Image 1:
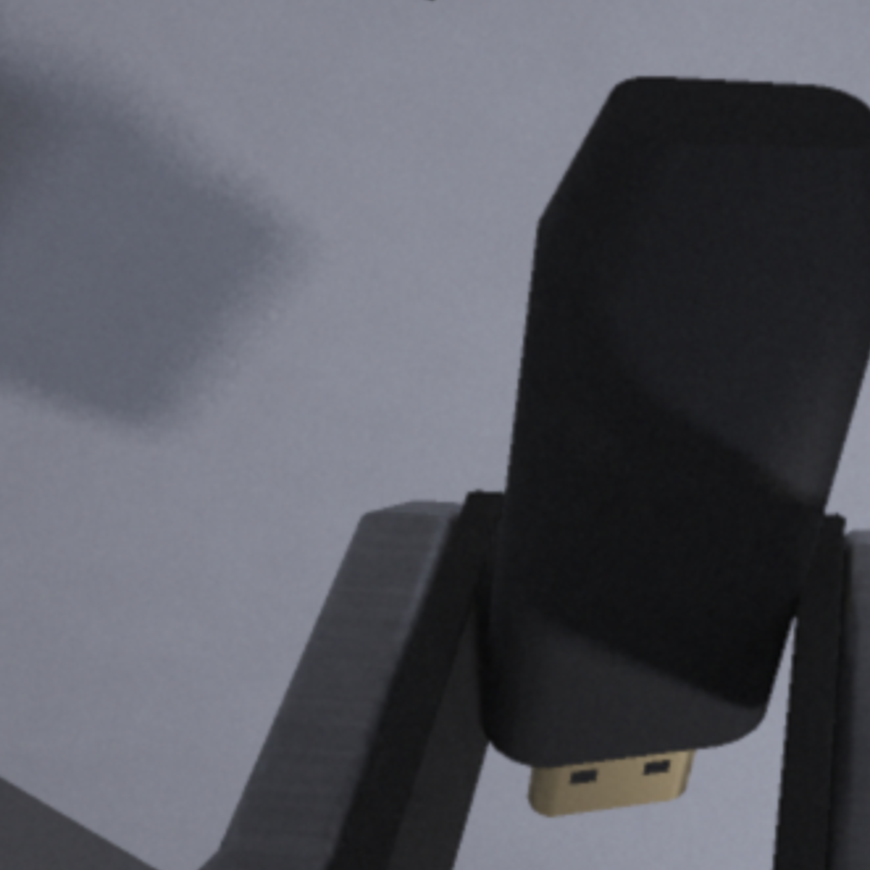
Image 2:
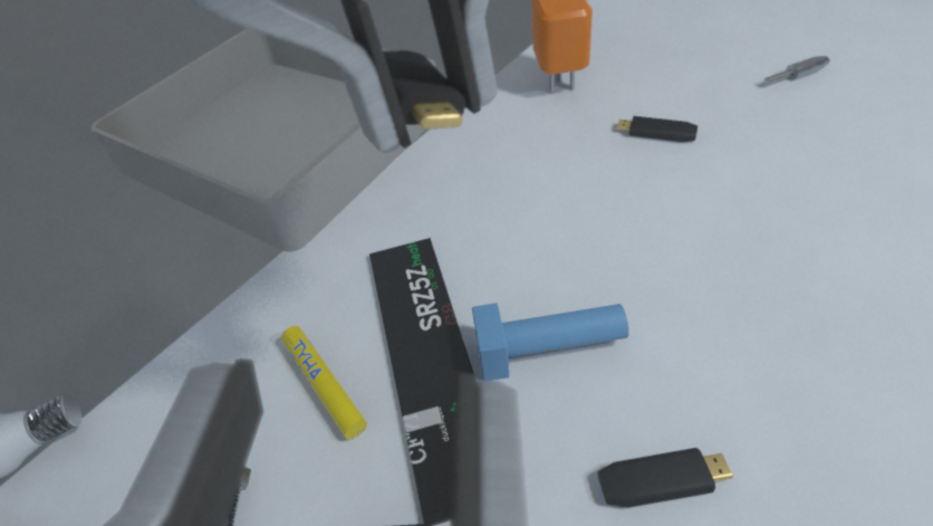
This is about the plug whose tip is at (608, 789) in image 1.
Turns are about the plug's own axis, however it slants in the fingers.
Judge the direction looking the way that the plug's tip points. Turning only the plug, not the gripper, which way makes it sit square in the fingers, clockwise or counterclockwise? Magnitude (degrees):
19° clockwise
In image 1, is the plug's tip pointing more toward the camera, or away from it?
Away
